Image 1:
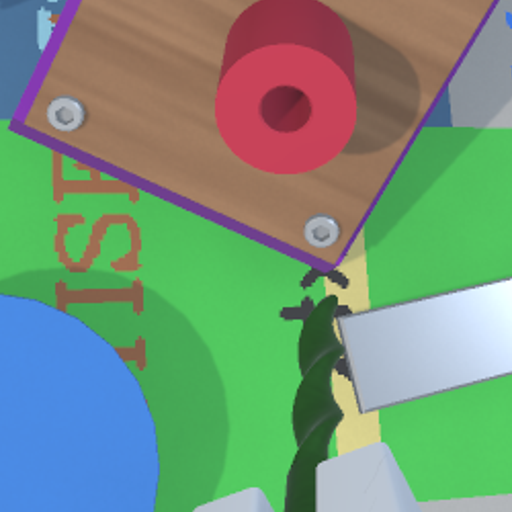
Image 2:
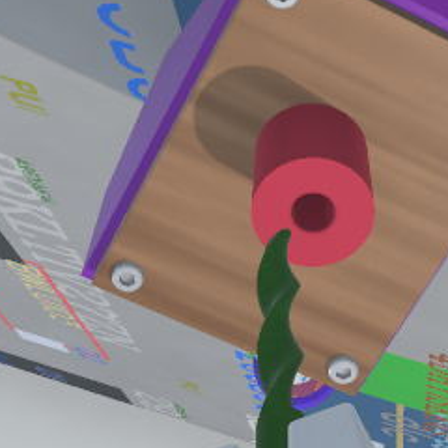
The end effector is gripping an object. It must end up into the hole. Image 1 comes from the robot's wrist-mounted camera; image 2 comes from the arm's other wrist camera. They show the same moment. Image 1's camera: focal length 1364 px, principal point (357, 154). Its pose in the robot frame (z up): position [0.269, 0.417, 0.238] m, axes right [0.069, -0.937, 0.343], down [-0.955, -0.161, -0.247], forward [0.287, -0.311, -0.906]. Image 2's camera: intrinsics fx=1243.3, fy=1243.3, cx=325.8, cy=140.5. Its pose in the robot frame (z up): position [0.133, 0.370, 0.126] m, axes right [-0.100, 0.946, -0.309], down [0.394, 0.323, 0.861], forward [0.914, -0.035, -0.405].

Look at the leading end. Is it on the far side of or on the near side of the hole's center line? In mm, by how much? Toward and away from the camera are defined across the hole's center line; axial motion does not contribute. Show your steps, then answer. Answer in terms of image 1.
Image 1: leading end at (323, 312), hole at (285, 110)
Image 2: leading end at (277, 243), hole at (313, 213)
Let g be the gap along the axis, d the offset away from image 1's camera, and s the offset to the right in image 1
s ≈ 6.0 mm
In image 1 it looks 25.9 mm out along the axis: 0.4 g + 0.92 d - 0.03 s = 25.9
In image 2 it looks 4.1 mm out along the axis: 0.48 g - 0.88 d - 0.06 s = 4.1
Solving: g = 34.1 mm, d = 13.5 mm
Answer: far side, 13.5 mm
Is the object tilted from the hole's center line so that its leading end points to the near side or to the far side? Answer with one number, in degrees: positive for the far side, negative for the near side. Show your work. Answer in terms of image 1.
If it were straight, the object would be seen about 32° from end-on
It's seen about 28° from end-on
Its back end leans 32 - 28 = 4° to the near side, so its leading end points to the far side
Answer: +4
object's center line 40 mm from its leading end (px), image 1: (314, 493)
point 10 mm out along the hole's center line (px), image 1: (284, 138)
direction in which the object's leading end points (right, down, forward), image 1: [0.00, -0.36, 0.93]
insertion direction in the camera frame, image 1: [-0.02, -0.42, 0.91]
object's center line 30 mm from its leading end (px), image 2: (280, 382)
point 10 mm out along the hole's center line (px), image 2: (313, 242)
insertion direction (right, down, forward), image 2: [-0.02, -0.42, 0.91]
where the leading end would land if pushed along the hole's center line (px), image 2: (280, 140)
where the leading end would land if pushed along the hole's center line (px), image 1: (323, 193)
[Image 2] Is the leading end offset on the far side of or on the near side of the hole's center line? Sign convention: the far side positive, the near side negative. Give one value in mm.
-13.8
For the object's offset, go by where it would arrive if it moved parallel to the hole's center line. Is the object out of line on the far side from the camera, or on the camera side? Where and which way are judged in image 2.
On the camera side, 13.8 mm.
